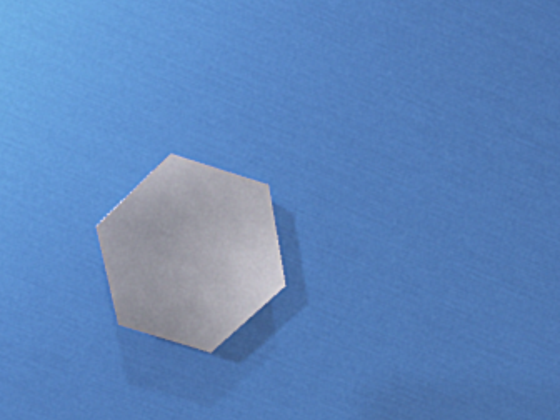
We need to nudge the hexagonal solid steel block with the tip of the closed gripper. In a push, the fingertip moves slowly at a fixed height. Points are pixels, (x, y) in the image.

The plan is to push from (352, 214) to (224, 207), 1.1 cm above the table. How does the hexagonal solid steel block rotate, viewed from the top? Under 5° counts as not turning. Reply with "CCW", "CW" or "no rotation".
CCW
